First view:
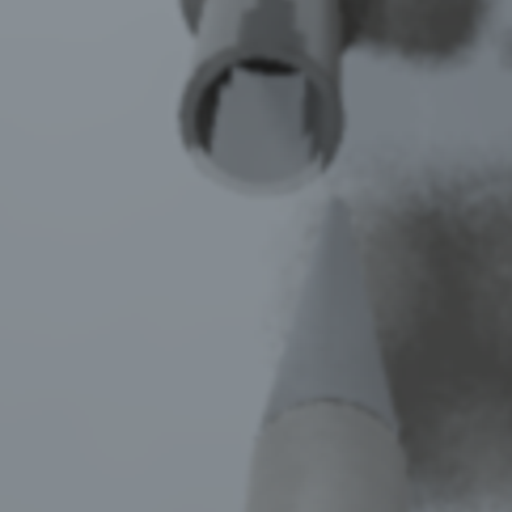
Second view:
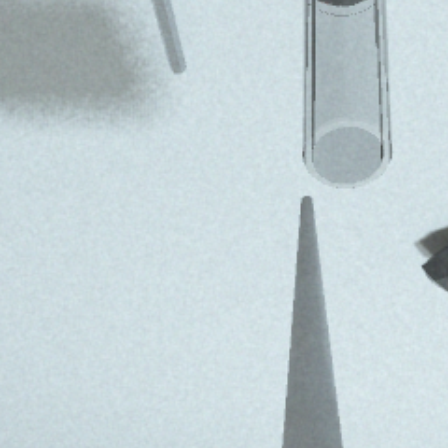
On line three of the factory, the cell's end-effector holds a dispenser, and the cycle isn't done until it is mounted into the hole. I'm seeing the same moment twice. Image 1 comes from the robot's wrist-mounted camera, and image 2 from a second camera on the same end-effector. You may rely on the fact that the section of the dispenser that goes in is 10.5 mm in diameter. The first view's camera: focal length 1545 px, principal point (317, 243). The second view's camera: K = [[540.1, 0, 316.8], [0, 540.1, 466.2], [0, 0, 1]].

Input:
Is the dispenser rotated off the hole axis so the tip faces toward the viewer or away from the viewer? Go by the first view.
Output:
away
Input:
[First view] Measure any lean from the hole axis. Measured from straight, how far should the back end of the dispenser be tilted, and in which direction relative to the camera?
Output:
2°, away from the camera
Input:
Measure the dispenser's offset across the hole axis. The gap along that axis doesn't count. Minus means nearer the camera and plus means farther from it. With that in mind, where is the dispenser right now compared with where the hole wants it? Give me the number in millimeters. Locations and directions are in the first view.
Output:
+4 mm
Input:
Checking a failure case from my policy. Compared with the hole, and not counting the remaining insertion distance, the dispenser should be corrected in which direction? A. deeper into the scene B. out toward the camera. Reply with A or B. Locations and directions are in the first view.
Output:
B
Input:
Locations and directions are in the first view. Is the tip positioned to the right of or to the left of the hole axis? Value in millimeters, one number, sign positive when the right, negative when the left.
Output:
+8
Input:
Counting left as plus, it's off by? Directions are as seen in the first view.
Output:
-8 mm
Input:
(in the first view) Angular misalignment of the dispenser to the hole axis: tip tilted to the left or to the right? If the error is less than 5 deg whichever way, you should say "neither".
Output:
neither
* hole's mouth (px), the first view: (261, 122)
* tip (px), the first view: (336, 207)
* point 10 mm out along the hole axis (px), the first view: (258, 155)
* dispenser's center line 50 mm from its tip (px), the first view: (327, 466)
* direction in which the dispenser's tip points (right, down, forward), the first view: [0.02, -0.38, 0.93]
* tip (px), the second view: (306, 199)
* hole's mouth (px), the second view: (347, 157)
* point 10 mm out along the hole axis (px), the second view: (348, 200)
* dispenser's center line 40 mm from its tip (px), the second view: (311, 408)
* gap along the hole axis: 13 mm
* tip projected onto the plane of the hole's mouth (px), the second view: (307, 139)
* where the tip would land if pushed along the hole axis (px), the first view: (335, 159)
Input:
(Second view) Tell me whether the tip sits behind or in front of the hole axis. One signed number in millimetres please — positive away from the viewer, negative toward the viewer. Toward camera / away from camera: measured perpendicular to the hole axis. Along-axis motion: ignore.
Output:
-4
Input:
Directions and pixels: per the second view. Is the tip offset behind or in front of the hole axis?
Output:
in front
